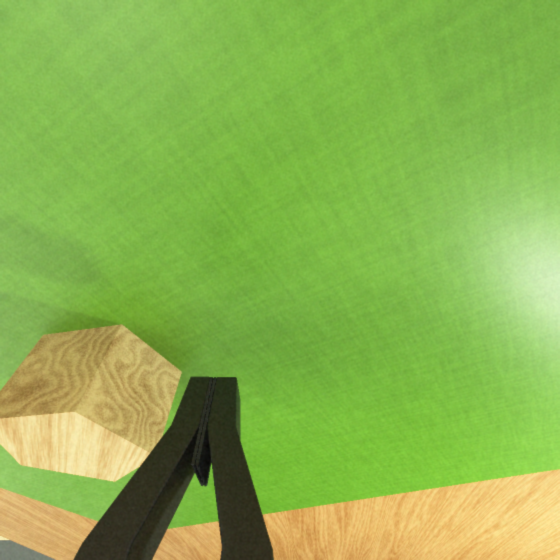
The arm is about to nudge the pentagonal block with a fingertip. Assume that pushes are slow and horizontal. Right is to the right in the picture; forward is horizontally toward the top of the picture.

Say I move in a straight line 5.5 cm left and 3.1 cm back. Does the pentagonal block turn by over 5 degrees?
No.

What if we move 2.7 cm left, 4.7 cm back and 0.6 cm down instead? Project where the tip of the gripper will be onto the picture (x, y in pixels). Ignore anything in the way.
(174, 432)

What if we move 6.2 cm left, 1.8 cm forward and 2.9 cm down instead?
(69, 297)
